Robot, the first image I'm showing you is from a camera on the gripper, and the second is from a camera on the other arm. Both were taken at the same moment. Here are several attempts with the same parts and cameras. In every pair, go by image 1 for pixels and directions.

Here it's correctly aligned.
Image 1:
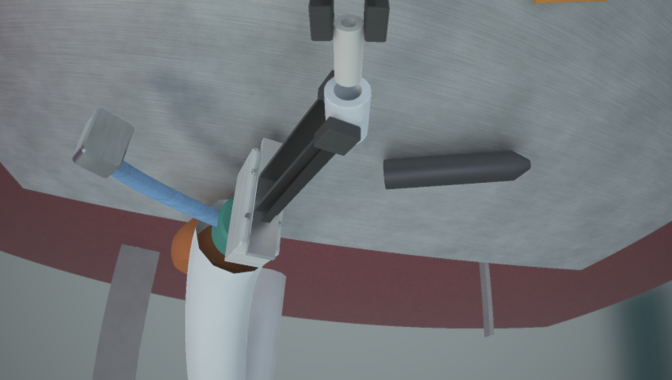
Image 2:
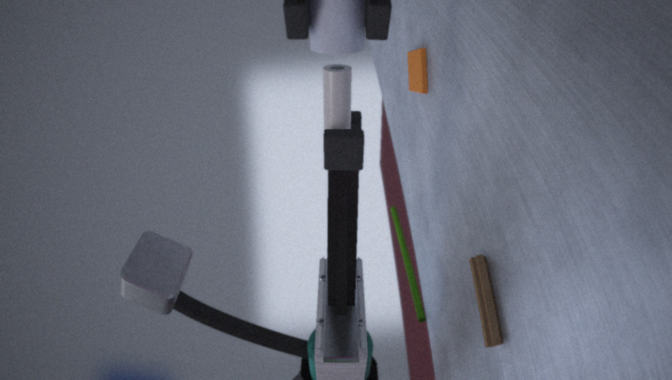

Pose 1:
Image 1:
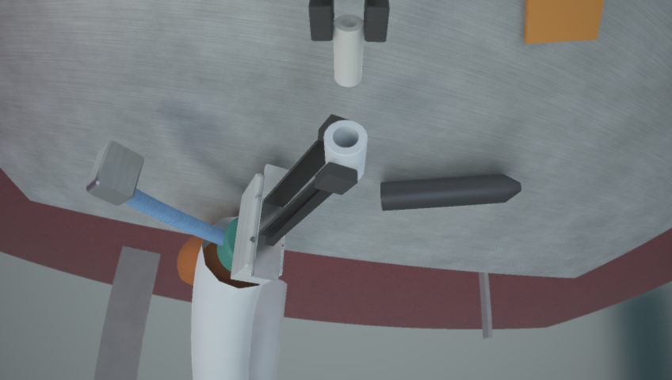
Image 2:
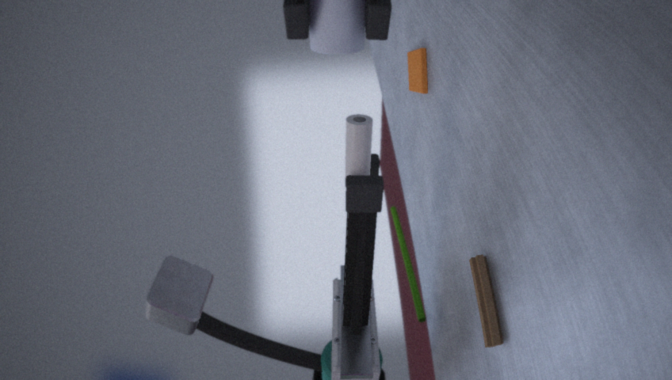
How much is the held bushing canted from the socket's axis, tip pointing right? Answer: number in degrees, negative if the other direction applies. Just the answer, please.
0
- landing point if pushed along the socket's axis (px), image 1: [347, 121]
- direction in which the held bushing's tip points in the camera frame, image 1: [0.01, 0.45, 0.89]

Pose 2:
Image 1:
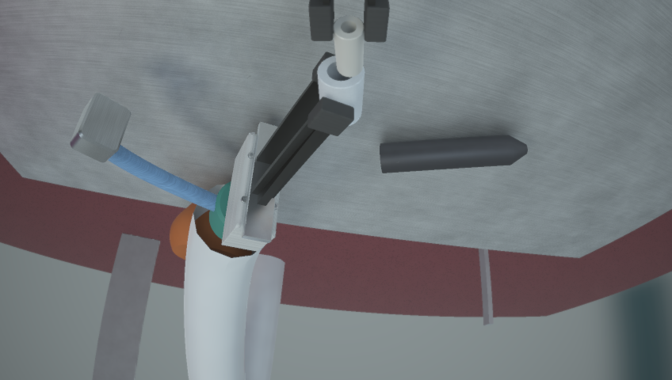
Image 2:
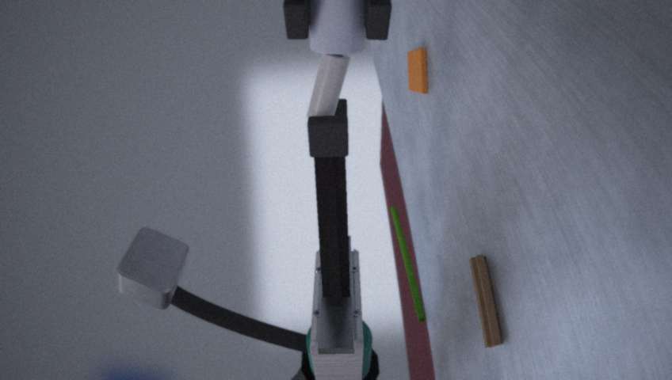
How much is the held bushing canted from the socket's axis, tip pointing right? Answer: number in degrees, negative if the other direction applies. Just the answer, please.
2
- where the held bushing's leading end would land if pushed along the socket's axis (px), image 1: [349, 71]
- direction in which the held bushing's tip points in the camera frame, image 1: [0.05, 0.18, 0.98]

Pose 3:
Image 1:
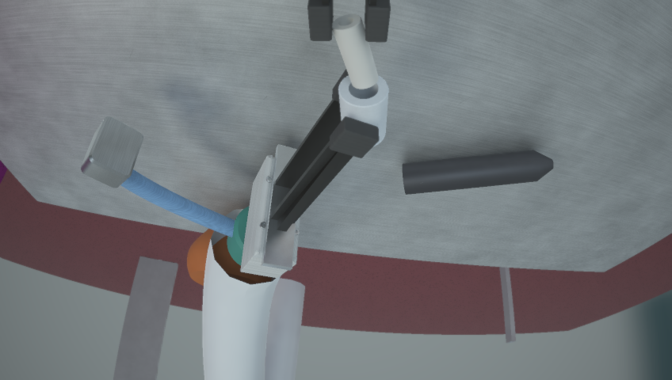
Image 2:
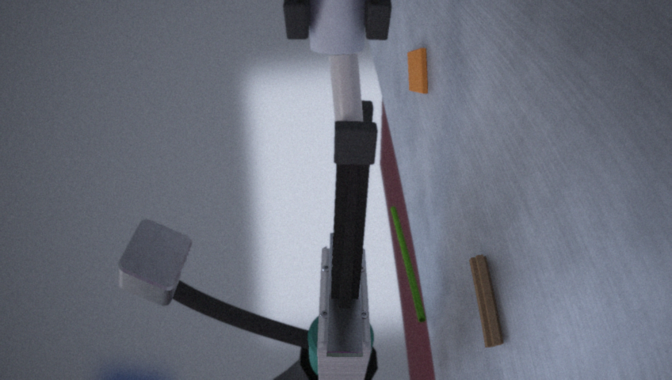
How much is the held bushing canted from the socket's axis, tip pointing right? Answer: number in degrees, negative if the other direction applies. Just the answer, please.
13
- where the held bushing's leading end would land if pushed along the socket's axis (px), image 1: [365, 84]
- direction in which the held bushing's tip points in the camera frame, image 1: [0.29, 0.54, 0.79]

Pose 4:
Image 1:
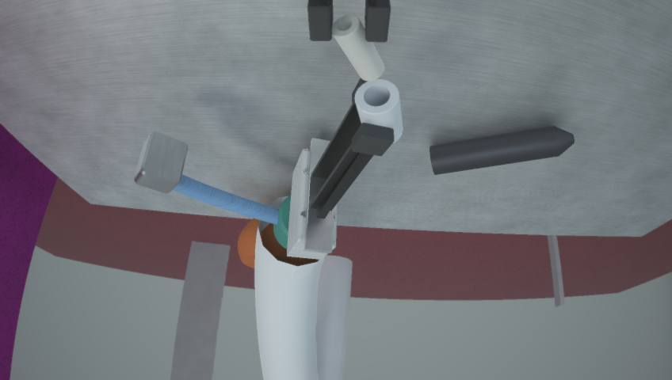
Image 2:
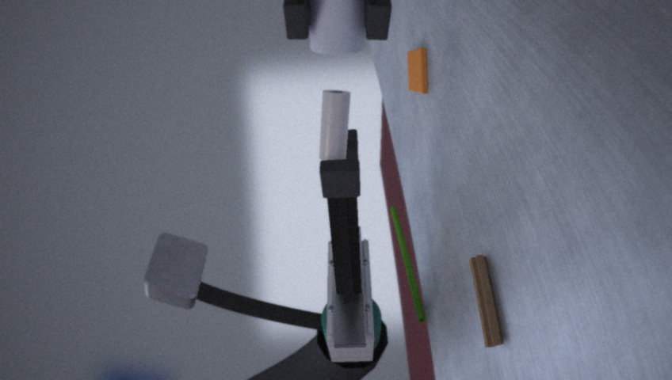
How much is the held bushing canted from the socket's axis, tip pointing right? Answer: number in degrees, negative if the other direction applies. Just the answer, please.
12
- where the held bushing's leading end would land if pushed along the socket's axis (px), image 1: [377, 96]
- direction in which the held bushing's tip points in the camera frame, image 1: [0.41, 0.31, 0.86]

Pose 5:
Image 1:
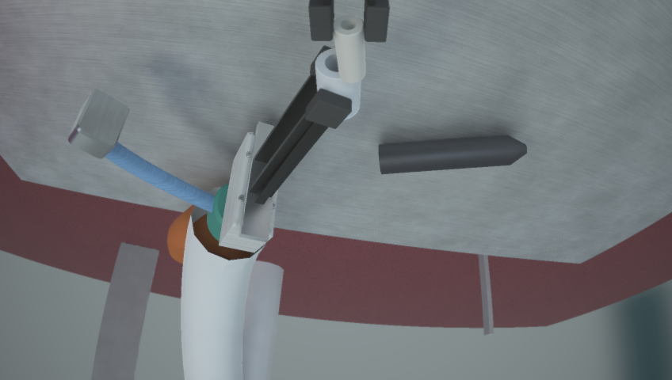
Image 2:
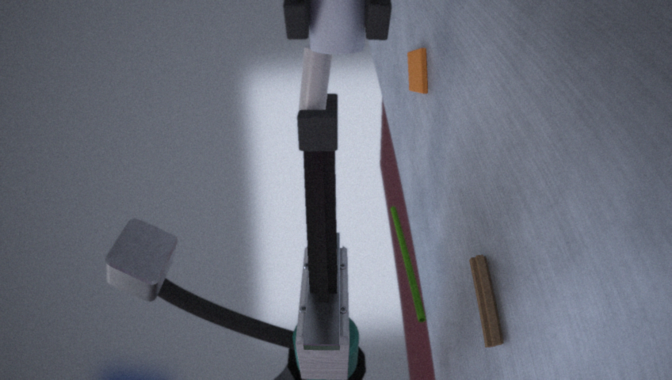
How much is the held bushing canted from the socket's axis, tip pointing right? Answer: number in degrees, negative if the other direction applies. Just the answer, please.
4
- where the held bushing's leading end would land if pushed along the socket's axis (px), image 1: [352, 74]
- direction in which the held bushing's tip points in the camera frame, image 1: [0.09, 0.34, 0.94]
